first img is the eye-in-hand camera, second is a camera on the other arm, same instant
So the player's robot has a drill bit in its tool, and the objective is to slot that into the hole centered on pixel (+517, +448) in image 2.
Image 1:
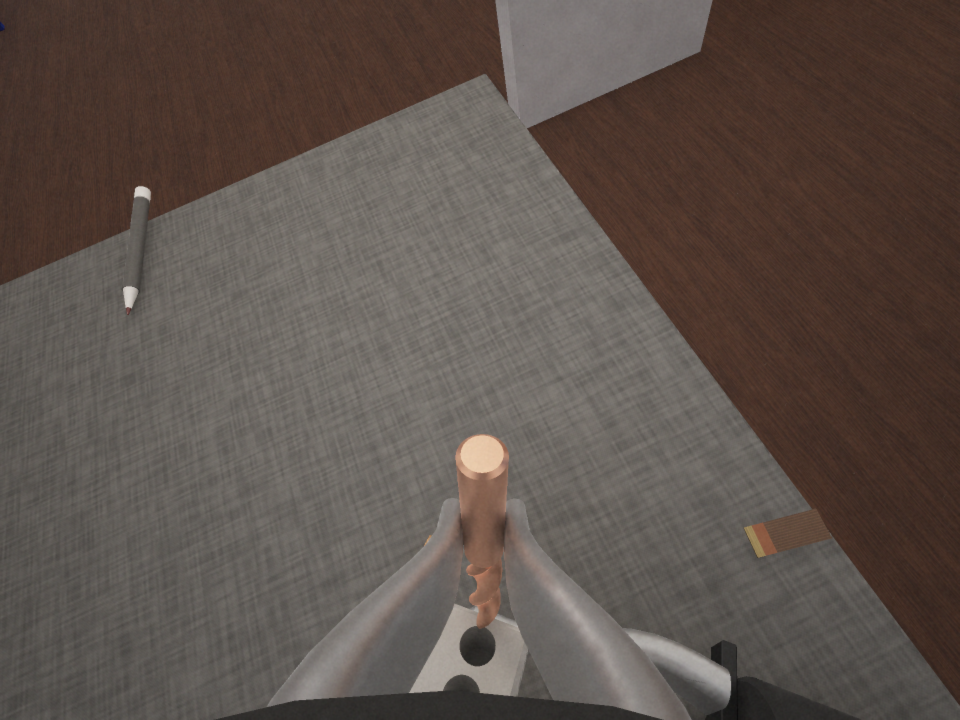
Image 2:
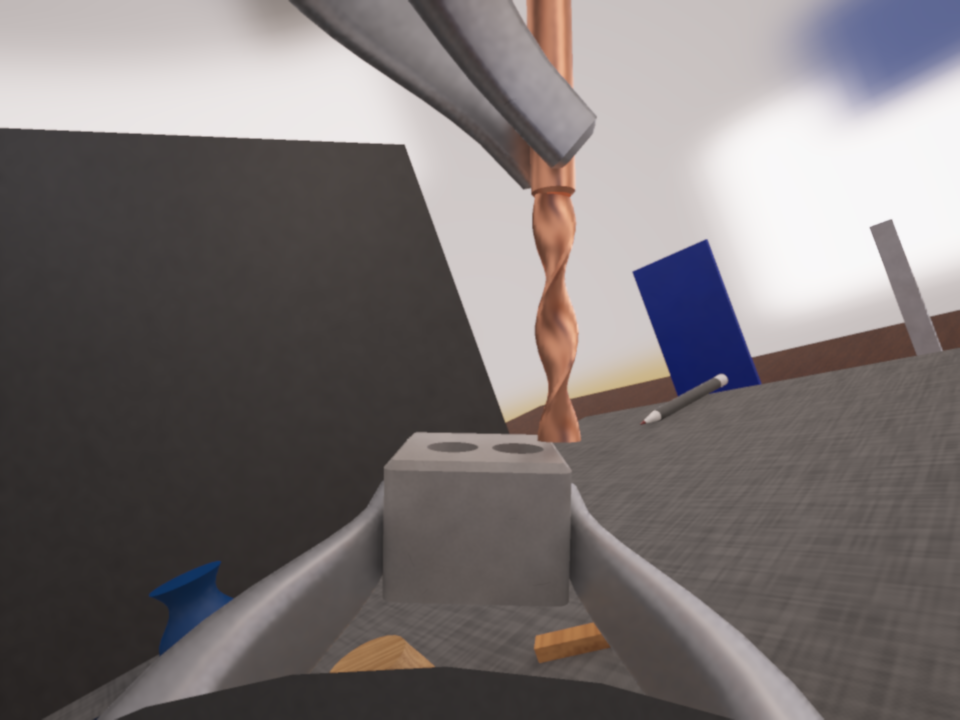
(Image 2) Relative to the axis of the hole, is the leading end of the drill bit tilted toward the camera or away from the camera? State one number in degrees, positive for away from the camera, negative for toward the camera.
1
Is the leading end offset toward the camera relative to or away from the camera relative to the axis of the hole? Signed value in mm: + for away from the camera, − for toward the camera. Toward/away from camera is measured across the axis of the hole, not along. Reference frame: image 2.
2
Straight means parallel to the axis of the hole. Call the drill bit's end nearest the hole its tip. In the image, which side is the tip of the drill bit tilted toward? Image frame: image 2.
Right
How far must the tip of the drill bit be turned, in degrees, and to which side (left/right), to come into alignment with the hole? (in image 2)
3 degrees, left
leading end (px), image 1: x=485, y=613
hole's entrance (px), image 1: x=477, y=645
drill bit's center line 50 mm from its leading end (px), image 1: x=484, y=563
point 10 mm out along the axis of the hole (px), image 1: x=477, y=636
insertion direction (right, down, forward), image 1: [0.01, 0.71, 0.70]
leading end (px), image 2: x=559, y=440
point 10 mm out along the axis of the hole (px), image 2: x=518, y=408
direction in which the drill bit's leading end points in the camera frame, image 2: [0.03, 1.00, 0.04]
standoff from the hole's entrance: 2 mm
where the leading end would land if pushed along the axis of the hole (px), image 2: x=558, y=448
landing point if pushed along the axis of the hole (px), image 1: x=485, y=615
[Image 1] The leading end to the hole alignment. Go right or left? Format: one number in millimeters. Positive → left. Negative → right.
3
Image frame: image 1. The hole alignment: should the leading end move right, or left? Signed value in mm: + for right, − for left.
-3
